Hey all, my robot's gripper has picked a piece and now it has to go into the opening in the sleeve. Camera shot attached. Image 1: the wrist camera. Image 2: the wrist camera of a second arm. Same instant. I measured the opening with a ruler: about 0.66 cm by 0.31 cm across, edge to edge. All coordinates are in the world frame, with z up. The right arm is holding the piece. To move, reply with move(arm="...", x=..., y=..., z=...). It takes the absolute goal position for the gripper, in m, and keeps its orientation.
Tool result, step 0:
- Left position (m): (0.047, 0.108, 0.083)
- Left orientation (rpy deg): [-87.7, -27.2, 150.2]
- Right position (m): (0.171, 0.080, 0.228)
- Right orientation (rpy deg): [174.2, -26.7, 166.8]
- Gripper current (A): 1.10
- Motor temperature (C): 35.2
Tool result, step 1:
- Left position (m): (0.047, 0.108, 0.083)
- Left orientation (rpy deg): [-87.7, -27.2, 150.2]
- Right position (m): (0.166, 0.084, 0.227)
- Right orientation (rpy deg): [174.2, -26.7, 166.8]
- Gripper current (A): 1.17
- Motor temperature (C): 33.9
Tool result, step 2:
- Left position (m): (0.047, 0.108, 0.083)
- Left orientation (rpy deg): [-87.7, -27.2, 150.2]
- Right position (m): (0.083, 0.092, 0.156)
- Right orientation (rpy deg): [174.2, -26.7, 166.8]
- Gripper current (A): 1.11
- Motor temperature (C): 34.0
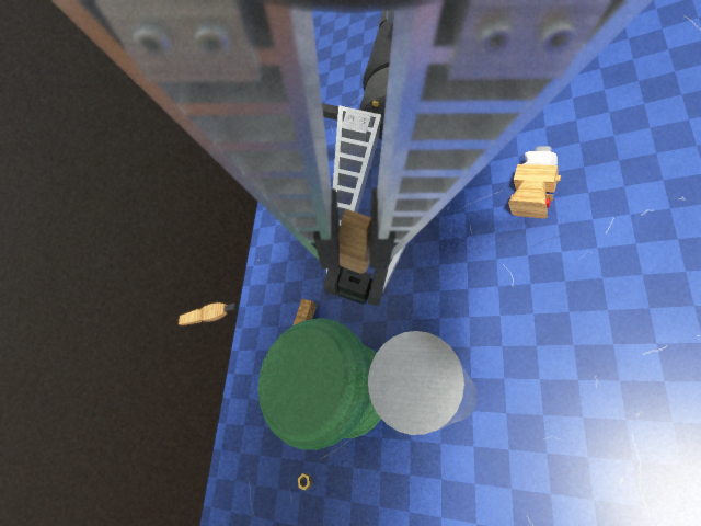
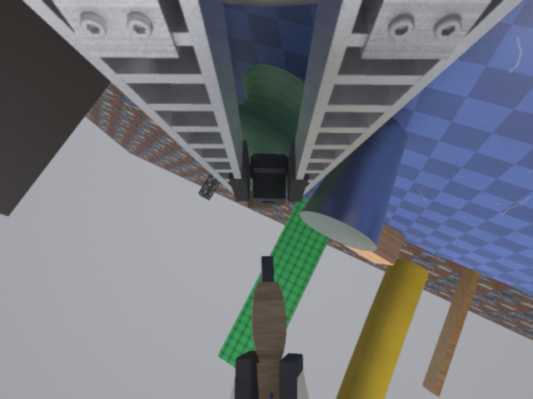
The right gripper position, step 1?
(0.166, 0.084, 0.227)

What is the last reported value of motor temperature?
34.0 C

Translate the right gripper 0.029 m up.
move(arm="right", x=0.083, y=0.092, z=0.185)
